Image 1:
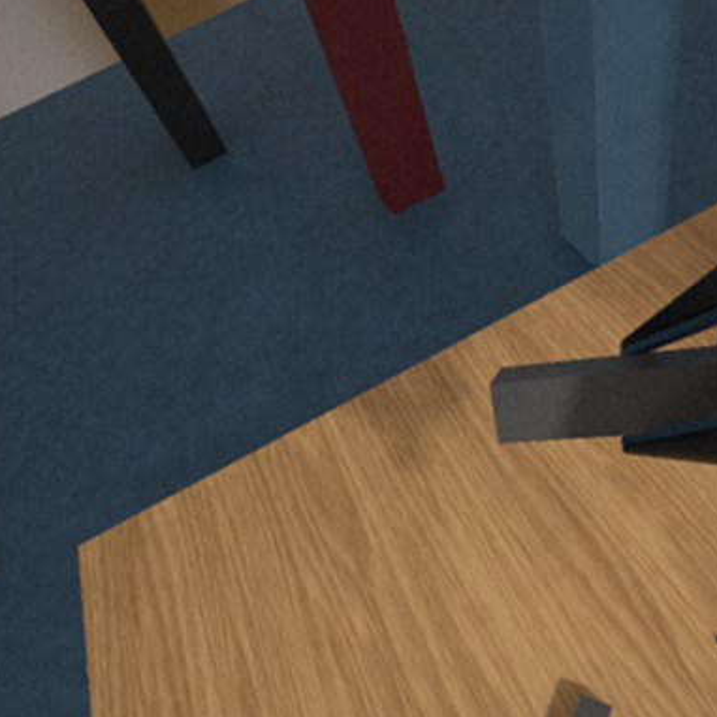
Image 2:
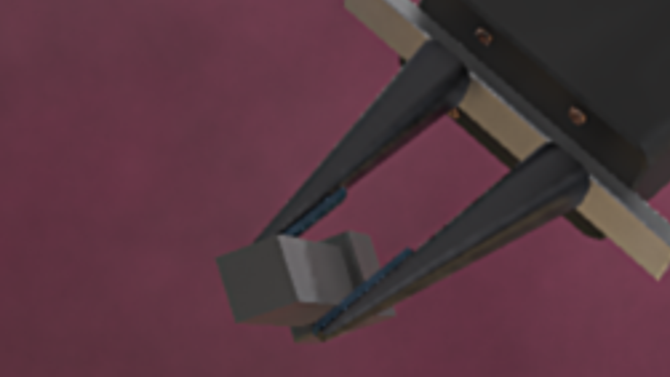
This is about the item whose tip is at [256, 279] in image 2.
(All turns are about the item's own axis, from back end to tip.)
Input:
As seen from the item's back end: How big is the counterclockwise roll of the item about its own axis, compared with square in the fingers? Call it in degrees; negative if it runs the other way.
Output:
+29

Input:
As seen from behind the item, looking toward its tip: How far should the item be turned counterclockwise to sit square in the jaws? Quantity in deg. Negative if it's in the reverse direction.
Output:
-29
